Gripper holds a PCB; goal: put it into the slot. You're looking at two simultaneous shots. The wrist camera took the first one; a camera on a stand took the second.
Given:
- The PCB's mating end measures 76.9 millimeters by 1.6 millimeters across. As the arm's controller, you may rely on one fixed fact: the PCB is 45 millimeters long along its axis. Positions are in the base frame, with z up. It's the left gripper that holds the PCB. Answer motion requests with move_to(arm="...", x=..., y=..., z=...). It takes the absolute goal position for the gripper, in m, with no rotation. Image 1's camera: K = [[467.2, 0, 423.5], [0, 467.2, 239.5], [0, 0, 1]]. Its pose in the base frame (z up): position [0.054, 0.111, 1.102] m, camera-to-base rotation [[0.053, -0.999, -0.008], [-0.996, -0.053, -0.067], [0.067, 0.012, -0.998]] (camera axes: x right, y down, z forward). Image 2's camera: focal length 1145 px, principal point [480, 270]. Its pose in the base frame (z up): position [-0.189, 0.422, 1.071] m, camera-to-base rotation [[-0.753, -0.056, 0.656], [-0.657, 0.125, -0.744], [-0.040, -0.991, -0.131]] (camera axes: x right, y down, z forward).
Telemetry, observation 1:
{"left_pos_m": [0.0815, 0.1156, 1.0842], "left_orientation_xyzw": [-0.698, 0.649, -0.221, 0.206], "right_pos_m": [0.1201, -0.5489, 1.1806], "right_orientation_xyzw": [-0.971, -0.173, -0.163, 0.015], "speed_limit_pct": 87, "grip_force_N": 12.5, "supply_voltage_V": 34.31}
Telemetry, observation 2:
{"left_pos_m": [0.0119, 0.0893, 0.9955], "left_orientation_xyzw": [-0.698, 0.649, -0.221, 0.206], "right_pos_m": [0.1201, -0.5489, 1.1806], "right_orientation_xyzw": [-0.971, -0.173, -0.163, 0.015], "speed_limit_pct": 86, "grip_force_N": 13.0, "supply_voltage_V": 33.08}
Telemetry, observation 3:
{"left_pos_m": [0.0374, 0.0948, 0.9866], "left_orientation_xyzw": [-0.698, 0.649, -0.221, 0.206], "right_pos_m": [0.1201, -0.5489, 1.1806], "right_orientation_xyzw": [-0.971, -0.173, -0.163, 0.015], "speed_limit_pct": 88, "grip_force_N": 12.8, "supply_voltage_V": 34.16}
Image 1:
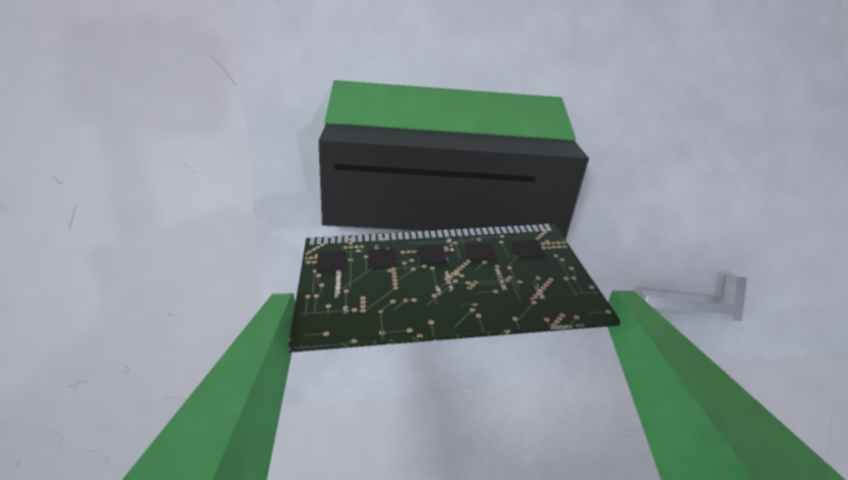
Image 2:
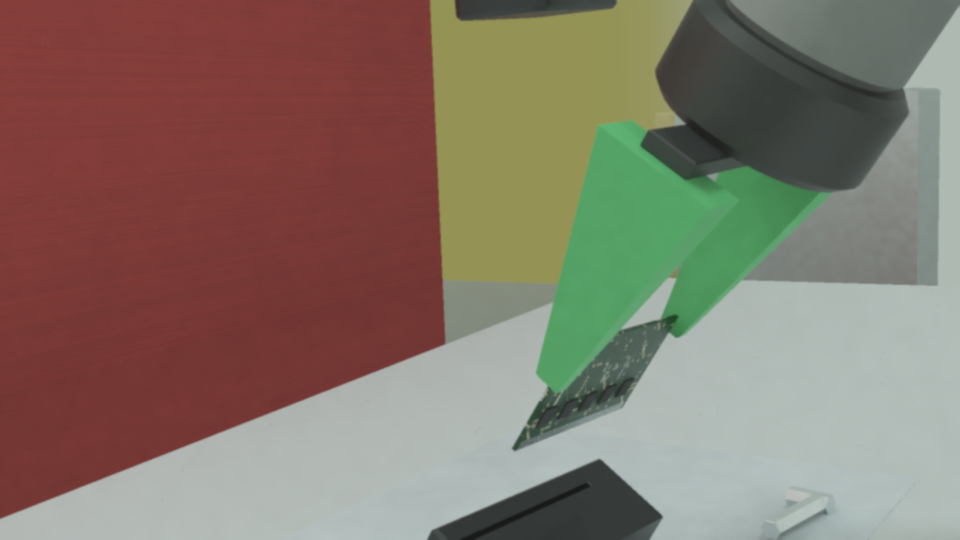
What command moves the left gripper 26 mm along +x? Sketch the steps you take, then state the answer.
Now at [0.0374, 0.0948, 0.9866]
Move by [0.0260, 0.0000, 0.0000]
x: 0.0374 + 0.0260 = 0.0634
y: 0.0948 + 0.0000 = 0.0948
z: 0.9866 + 0.0000 = 0.9866
=> move_to(arm="left", x=0.0634, y=0.0948, z=0.9866)
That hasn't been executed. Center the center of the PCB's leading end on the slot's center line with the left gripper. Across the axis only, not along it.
move_to(arm="left", x=0.0375, y=0.0916, z=0.9867)
